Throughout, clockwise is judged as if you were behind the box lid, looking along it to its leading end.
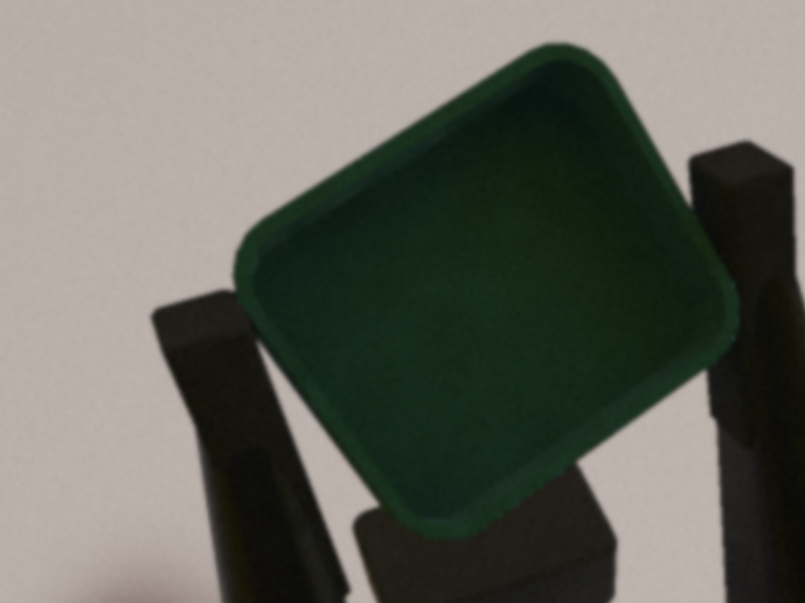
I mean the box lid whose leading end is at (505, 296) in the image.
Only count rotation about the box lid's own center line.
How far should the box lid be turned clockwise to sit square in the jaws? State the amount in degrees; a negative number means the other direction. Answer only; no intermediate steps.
-16

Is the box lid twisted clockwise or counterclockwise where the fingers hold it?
clockwise
